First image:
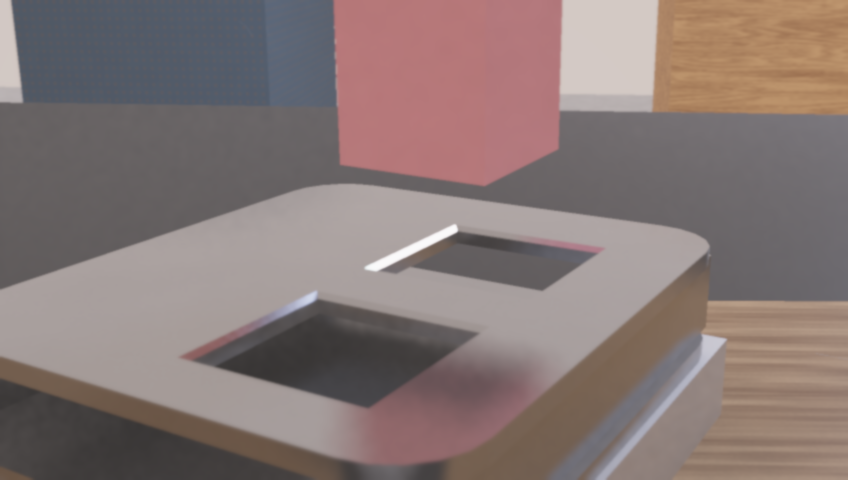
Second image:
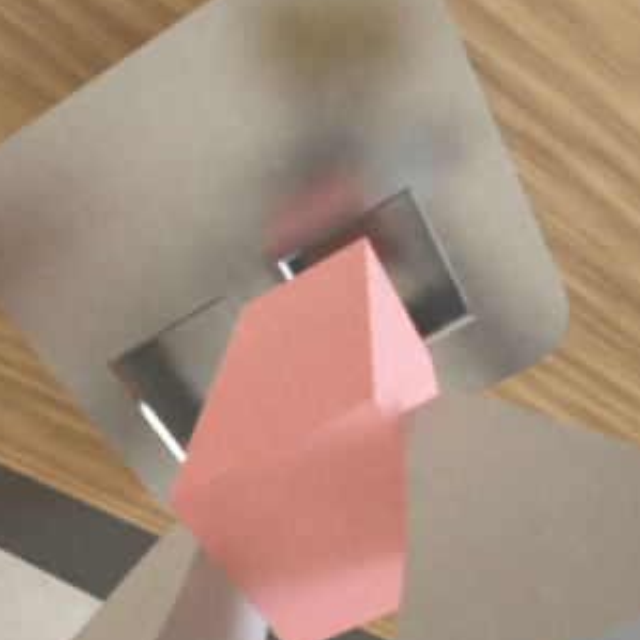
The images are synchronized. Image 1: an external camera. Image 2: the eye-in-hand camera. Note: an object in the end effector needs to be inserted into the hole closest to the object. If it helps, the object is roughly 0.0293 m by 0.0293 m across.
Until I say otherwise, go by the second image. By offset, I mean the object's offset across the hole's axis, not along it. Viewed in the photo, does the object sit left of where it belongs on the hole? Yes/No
Yes
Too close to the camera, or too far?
Too far.
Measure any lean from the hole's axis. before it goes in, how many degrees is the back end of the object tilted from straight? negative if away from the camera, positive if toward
-2°
